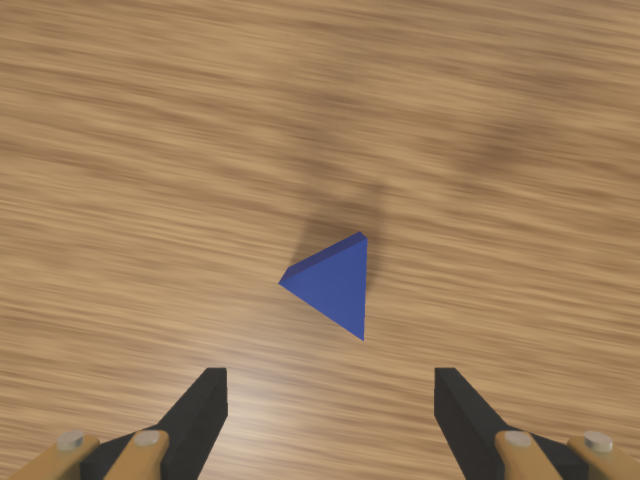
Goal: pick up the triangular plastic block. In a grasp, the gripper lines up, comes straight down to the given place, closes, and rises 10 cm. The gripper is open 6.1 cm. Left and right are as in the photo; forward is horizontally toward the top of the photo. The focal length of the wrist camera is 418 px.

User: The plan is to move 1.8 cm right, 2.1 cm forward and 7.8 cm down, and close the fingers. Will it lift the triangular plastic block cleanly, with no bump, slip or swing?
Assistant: No.

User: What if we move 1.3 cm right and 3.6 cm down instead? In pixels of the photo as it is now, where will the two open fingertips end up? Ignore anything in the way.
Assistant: (283, 350) and (444, 349)

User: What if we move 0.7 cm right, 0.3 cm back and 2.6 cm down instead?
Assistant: (263, 367) and (434, 367)

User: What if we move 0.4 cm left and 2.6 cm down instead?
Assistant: (233, 359) and (404, 359)

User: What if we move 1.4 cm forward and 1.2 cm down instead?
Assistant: (235, 332) and (425, 332)
